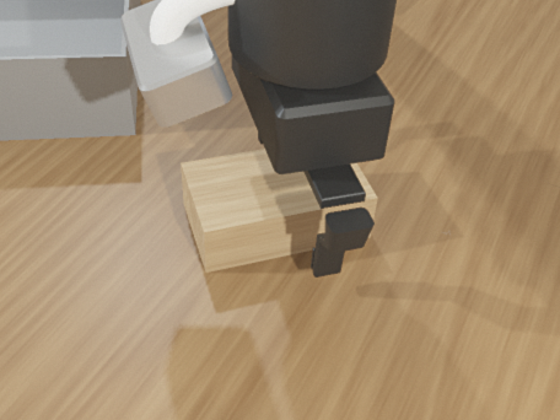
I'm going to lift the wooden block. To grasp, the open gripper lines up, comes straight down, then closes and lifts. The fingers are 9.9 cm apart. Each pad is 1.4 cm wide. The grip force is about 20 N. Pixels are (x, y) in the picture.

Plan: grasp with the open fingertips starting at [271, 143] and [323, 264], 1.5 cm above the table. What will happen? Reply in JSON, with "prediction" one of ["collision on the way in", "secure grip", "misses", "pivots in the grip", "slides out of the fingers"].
{"prediction": "secure grip"}
